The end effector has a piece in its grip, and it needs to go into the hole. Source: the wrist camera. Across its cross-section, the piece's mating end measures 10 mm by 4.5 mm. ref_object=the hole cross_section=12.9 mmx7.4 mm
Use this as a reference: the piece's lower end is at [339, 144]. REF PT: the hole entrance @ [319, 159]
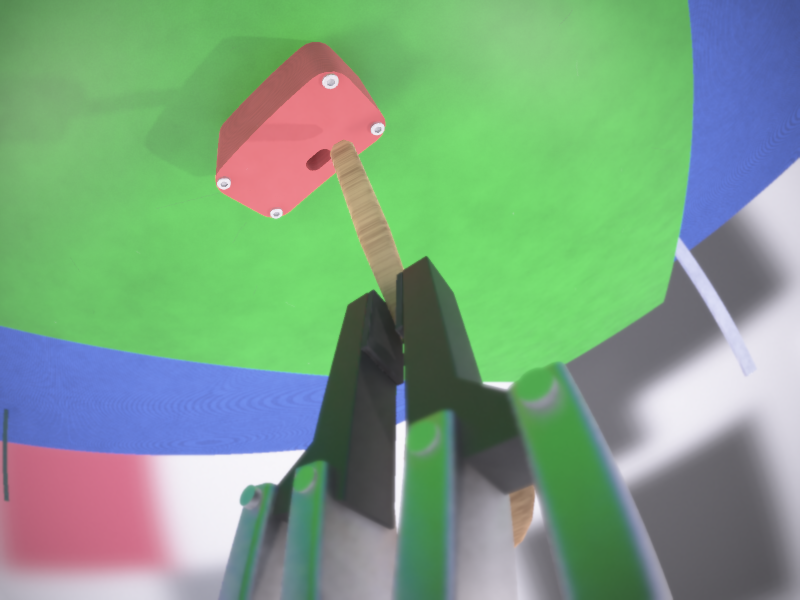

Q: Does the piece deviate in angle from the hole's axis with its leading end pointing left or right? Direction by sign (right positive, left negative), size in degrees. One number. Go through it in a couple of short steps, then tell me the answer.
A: Leading end at [339, 144]
50 mm back along its center line: [374, 233]
If it were straight, that would be at [374, 234]
The difference has a component of 0.2 px right
At about 3.32 px/mm, that's 0.2 / 3.32 = 0.1 mm
Its rear end leans asin(0.1 / 50) = 0° that way
Answer: 0
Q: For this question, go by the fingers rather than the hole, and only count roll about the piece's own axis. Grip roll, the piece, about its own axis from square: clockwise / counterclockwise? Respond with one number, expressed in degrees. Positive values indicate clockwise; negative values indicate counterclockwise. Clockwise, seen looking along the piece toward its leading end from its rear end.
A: +10
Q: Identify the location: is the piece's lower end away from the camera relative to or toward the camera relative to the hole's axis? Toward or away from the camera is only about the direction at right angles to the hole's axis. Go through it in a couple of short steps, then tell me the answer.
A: Leading end at [339, 144], hole at [319, 159]
Gap along the axis ≈ 8.7 mm
Pushed straight in, it lands at [335, 133]
Its miss has a component of 19.9 px toward the camera
Scale that way ≈ 1.89 px/mm
Offset = 19.9 / 1.89 = 10.5 mm
Answer: Toward
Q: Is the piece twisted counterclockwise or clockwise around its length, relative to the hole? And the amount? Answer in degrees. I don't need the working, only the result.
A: 13° clockwise
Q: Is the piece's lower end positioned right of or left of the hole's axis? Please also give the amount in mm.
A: 10.0 mm right
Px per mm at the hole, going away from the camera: 1.8
